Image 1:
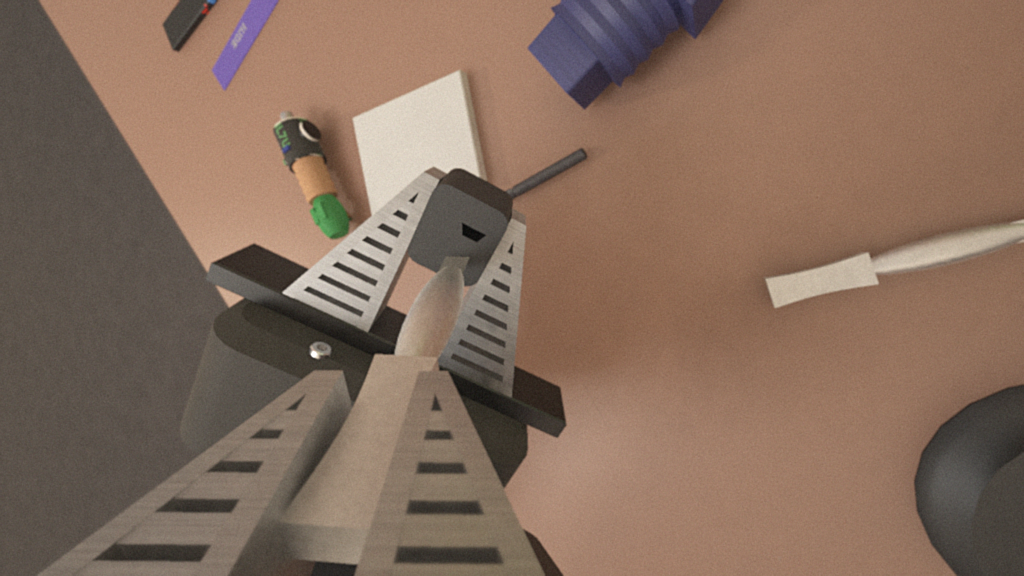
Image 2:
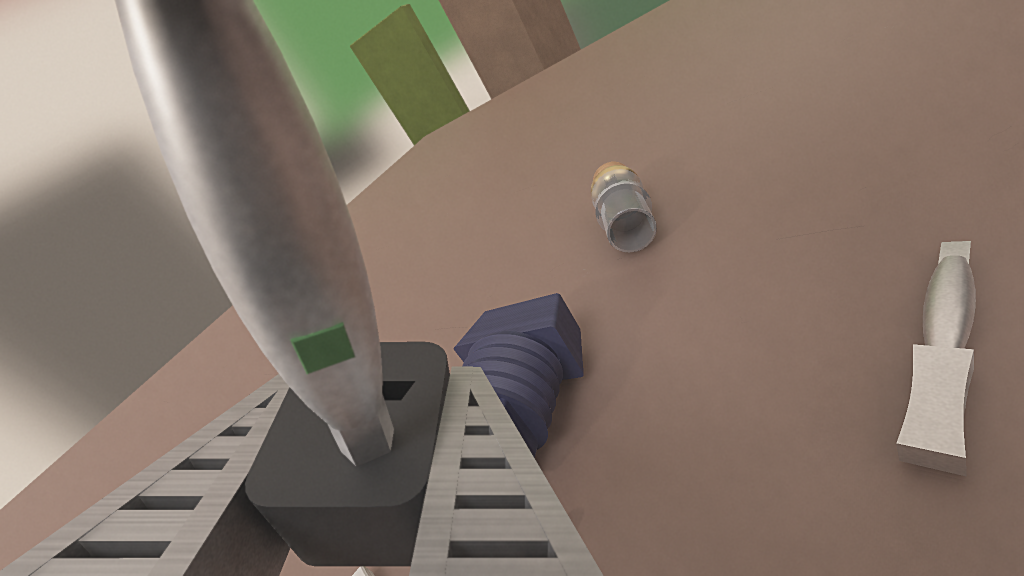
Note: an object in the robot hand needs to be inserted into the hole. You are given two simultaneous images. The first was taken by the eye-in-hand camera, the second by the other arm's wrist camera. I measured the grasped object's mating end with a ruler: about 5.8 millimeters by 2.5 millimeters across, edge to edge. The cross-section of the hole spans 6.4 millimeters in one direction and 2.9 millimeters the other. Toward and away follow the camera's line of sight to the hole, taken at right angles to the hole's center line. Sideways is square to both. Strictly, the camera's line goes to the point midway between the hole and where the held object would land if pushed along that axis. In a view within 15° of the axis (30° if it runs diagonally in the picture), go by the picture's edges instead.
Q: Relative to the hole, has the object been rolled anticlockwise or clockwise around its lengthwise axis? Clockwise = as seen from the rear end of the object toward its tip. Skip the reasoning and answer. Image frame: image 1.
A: anticlockwise
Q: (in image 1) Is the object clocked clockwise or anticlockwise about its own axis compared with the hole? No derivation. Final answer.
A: anticlockwise
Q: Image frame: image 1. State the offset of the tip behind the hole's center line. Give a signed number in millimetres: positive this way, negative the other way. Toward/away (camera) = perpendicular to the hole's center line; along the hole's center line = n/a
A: 7.9
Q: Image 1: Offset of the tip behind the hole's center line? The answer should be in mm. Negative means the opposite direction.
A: 7.9
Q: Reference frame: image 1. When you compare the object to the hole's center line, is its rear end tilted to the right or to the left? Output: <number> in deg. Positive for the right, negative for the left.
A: 0
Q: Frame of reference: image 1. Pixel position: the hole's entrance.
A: [471, 233]
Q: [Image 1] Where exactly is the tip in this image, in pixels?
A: [458, 261]
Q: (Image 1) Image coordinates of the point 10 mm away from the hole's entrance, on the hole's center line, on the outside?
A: [464, 250]
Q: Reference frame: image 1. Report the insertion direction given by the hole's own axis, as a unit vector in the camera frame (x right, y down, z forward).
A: [0.08, -0.47, 0.88]
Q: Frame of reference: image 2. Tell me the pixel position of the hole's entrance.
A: [387, 390]
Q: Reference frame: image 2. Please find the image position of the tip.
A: [371, 450]
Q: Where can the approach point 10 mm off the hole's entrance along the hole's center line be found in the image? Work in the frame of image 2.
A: [369, 332]
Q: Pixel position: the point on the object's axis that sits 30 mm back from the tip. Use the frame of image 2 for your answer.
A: [268, 200]
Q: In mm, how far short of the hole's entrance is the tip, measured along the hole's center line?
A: 0.1 mm
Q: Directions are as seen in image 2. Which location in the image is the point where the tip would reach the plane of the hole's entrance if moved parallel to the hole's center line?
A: [371, 451]
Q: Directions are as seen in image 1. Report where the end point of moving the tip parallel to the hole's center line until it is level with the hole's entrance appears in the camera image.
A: [458, 260]
